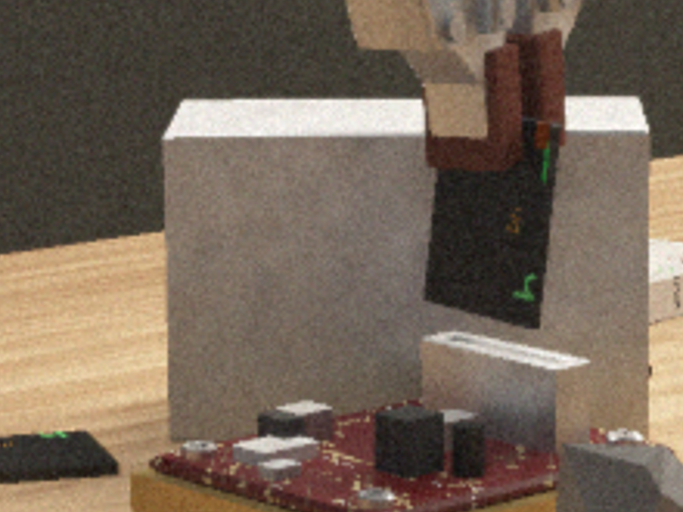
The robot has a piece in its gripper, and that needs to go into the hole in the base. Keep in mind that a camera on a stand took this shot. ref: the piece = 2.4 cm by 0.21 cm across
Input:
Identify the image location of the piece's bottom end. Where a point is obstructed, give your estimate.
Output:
(480, 315)
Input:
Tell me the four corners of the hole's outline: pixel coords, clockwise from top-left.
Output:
(439, 337), (454, 333), (571, 359), (555, 362)
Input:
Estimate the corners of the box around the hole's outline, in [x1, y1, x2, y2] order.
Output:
[439, 333, 571, 362]
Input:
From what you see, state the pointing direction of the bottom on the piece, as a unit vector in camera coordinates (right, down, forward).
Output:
[-0.09, 0.99, 0.12]
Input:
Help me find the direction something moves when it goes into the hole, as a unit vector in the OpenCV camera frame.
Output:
[0.03, 0.99, 0.16]
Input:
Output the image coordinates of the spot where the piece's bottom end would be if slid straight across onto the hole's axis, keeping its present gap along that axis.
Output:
(504, 316)
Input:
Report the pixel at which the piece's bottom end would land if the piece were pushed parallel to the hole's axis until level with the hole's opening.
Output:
(480, 346)
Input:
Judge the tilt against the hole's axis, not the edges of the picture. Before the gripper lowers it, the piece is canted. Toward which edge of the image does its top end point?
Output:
Right
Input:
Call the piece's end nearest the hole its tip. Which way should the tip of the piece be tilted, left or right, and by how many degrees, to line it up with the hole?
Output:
Right, 6 degrees
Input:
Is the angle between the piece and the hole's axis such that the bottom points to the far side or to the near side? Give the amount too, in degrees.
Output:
Near side, 3 degrees
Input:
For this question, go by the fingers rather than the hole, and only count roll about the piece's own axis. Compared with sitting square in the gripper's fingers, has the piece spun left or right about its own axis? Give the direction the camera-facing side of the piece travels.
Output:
Left
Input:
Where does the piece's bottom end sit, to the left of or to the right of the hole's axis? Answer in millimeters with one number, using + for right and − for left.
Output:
-3.7
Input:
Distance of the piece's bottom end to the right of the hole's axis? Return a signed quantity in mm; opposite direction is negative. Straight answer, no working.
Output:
-3.7
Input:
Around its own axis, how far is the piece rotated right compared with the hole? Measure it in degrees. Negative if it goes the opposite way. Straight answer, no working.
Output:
-1
